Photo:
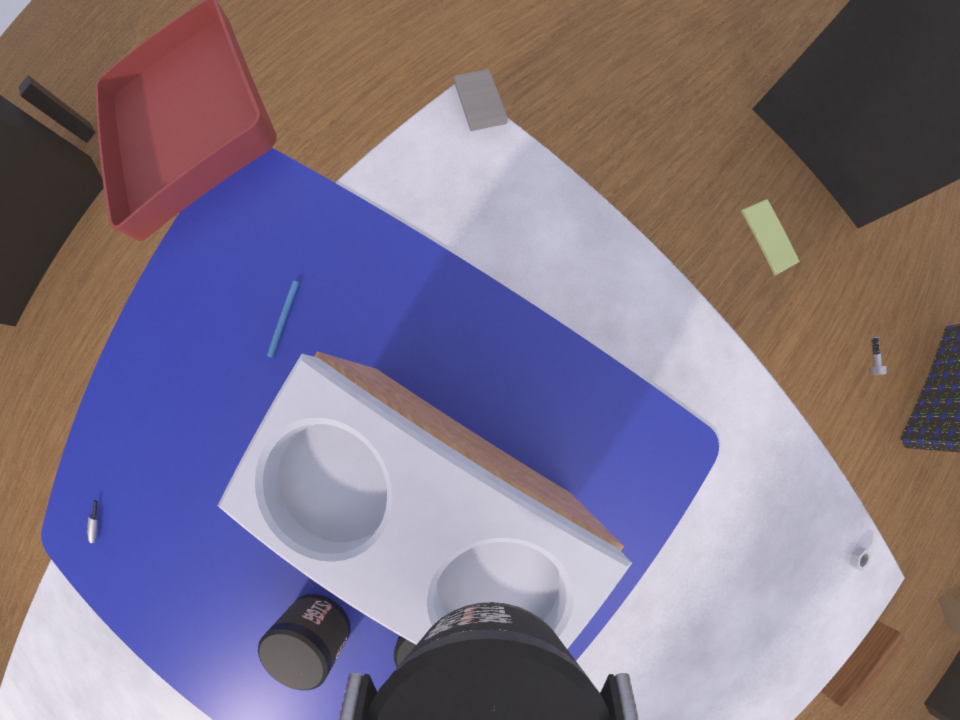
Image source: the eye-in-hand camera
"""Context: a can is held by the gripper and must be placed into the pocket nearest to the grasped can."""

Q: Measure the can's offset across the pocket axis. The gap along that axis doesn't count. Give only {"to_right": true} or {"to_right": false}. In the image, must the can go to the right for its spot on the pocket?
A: {"to_right": true}
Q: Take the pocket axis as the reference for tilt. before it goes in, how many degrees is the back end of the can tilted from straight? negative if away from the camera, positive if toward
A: +19.1°
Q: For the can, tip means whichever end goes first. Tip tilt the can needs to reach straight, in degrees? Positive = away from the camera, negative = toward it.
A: -19.1°
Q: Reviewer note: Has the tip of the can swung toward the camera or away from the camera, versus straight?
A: The tip has swung 19.1° away from the camera.
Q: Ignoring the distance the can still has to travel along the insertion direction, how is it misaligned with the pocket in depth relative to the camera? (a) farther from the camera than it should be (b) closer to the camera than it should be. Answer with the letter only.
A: a
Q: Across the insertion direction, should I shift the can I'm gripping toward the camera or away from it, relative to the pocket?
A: I should shift it toward the camera.
